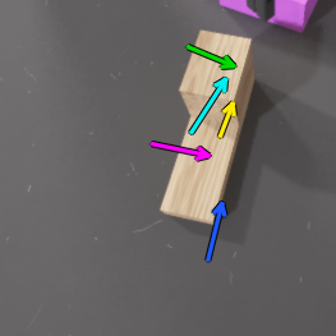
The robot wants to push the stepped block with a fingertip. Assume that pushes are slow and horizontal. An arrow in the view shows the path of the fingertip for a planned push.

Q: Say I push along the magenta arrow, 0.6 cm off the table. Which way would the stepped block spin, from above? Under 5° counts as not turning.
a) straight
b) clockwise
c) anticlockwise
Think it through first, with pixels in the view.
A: The push goes from [152, 143] to [208, 155].
In the view, it goes mostly right.
The center of mass is at [216, 106]. Projected to the push's height, it's at [218, 115].
The push's line passes below the center of mass.
Pushing right, below the center of mass, turns it counterclockwise.
Answer: c
